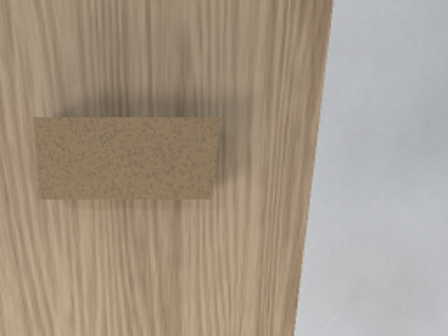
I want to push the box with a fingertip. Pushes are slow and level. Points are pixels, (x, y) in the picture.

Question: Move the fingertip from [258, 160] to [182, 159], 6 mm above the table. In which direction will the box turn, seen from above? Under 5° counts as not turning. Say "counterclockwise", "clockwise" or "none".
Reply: none
